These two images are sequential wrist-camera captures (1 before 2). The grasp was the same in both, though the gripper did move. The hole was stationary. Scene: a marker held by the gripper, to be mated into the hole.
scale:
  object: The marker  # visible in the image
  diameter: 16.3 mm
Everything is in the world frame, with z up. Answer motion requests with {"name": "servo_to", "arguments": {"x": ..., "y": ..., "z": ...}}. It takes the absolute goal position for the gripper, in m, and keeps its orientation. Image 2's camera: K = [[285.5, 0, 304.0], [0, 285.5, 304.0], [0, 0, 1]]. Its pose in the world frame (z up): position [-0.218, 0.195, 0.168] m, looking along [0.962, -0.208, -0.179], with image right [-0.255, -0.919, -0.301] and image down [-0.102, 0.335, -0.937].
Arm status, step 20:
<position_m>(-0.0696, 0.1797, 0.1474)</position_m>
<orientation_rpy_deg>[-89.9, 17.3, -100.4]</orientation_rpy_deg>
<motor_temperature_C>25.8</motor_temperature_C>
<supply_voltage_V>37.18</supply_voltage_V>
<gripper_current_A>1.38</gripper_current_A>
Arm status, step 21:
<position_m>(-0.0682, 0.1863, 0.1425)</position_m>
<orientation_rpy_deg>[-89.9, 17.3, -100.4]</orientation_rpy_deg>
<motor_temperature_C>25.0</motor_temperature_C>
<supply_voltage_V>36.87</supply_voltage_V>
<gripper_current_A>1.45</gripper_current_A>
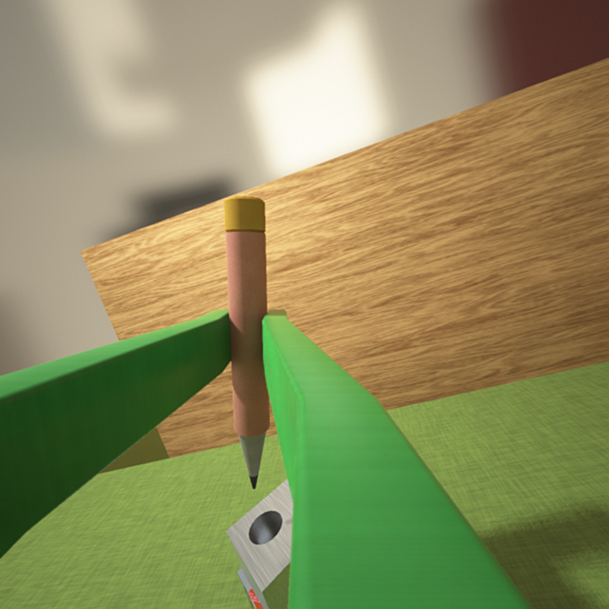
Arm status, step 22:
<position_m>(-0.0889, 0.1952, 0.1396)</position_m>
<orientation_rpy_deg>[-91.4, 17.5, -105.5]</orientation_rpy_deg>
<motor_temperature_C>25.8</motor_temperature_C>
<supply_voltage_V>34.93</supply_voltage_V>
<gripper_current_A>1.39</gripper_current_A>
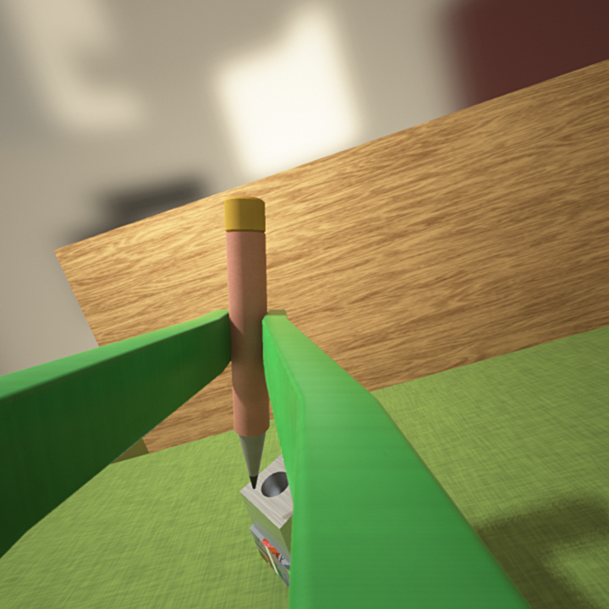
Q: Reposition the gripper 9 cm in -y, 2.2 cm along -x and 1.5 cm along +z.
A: {"name": "servo_to", "arguments": {"x": -0.1109, "y": 0.1052, "z": 0.1546}}
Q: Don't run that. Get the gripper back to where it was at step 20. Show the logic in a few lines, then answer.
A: Now at (-0.0889, 0.1952, 0.1396)
Move by (0.0193, -0.0155, 0.0078)
x: -0.0889 + 0.0193 = -0.0696
y: 0.1952 - 0.0155 = 0.1797
z: 0.1396 + 0.0078 = 0.1474
=> {"name": "servo_to", "arguments": {"x": -0.0696, "y": 0.1797, "z": 0.1474}}
